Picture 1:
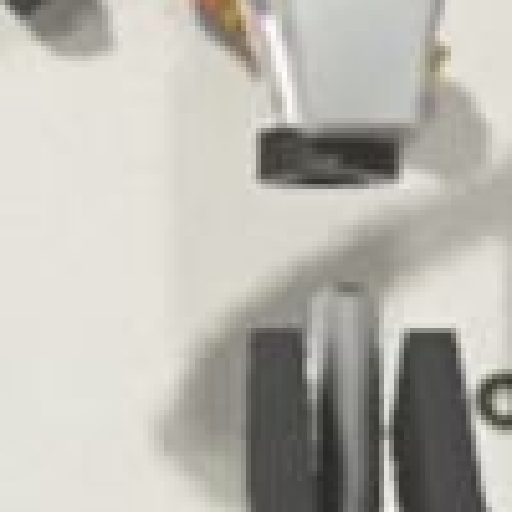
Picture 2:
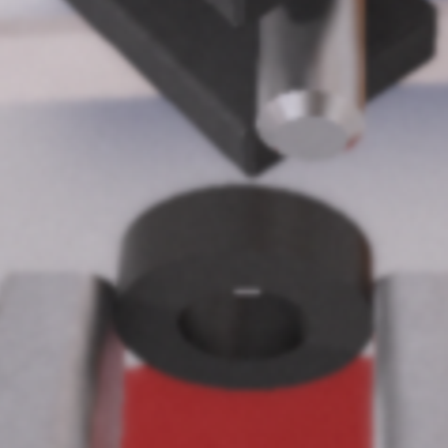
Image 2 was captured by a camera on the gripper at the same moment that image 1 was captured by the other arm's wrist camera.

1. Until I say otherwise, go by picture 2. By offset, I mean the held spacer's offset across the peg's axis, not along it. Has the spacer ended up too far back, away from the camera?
No
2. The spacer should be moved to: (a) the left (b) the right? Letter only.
b
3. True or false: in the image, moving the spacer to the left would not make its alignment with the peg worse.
False
